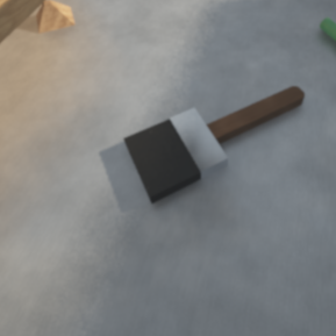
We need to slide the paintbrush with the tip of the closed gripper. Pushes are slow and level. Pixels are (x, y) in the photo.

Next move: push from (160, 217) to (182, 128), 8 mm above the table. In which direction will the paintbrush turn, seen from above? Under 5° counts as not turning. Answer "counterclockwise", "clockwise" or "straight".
clockwise
